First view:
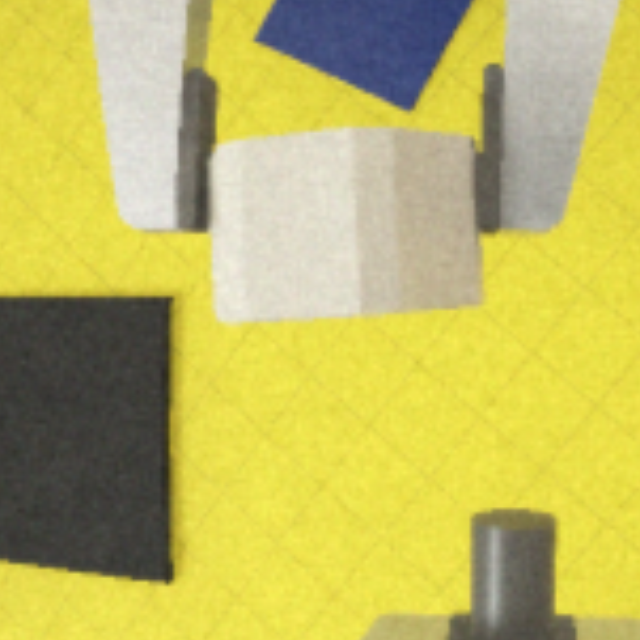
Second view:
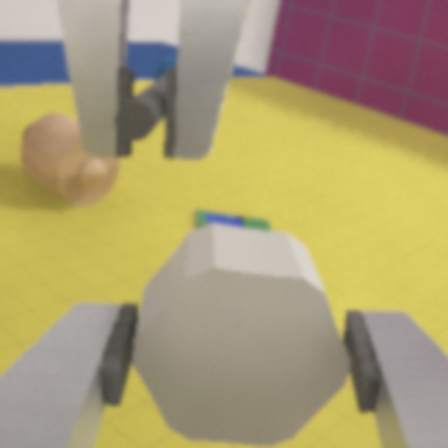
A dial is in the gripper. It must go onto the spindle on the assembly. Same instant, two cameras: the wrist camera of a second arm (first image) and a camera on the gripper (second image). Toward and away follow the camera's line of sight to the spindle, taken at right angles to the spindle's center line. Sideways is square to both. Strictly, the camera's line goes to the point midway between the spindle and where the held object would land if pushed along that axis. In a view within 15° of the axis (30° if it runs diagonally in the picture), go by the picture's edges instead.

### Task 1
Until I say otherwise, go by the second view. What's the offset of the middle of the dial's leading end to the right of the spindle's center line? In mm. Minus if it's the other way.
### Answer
22.3
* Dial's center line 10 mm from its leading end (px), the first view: (341, 206)
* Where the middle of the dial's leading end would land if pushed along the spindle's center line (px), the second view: (237, 270)

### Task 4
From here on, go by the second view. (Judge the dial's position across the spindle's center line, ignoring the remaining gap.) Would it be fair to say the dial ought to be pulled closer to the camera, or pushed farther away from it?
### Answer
pulled

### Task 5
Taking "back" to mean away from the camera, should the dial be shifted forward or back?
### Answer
forward
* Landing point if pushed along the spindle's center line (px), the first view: (346, 454)

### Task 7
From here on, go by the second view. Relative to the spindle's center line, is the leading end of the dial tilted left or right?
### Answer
Left
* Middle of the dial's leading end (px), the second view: (236, 307)
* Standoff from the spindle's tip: 13.4 mm
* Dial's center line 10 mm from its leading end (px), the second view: (240, 343)
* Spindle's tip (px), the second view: (134, 121)
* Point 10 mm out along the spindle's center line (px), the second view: (121, 133)
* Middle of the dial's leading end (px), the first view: (347, 313)
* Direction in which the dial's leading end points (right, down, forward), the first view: [0.04, 0.99, 0.14]
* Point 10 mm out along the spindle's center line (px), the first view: (517, 378)
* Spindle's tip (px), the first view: (514, 518)

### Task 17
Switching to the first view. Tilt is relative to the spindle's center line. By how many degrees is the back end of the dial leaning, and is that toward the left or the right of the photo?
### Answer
4°, toward the left.

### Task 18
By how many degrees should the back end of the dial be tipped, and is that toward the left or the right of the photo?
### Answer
4°, toward the right.
